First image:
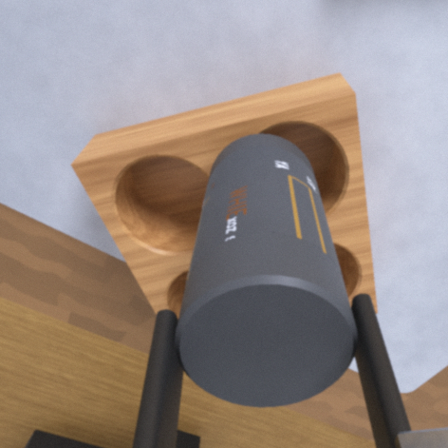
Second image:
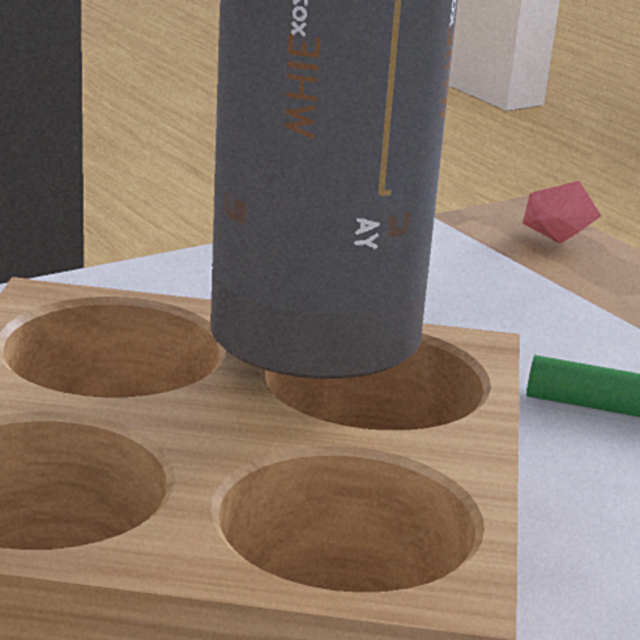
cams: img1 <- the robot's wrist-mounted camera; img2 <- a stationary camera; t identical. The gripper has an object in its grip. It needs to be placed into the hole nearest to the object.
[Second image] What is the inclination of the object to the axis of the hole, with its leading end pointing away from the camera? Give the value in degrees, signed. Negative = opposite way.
-1

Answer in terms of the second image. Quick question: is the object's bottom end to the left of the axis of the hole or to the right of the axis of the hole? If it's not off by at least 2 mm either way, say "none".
Left

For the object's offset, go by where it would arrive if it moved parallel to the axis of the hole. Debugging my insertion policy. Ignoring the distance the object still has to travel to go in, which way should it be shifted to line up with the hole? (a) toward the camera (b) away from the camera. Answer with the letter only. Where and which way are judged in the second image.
a

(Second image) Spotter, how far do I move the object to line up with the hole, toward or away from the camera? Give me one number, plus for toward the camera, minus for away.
+5.1 mm

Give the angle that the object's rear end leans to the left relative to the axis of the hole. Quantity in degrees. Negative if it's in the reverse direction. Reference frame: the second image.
1

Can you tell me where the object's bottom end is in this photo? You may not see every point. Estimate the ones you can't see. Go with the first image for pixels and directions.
[262, 187]

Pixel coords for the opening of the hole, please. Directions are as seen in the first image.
[293, 179]

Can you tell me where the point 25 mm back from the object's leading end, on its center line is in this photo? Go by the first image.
[263, 205]

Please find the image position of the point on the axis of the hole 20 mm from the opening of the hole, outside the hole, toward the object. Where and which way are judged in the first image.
[296, 194]

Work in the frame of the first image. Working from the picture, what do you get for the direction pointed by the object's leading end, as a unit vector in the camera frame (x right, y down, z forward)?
[-0.07, -0.63, 0.77]

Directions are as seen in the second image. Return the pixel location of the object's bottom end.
[315, 335]

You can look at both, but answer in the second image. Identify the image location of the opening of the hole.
[374, 373]

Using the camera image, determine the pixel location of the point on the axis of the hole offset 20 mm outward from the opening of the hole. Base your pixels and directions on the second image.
[380, 314]

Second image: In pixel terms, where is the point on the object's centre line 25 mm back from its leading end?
[320, 258]

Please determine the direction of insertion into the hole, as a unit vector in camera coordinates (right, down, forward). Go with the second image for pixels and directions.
[-0.06, 0.85, 0.52]

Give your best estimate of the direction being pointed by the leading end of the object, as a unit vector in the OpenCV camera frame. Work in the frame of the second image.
[-0.05, 0.86, 0.51]

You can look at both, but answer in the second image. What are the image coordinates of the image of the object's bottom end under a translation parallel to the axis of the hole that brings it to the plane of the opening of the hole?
[313, 361]

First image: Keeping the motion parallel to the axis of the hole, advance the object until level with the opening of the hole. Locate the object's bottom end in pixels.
[262, 181]
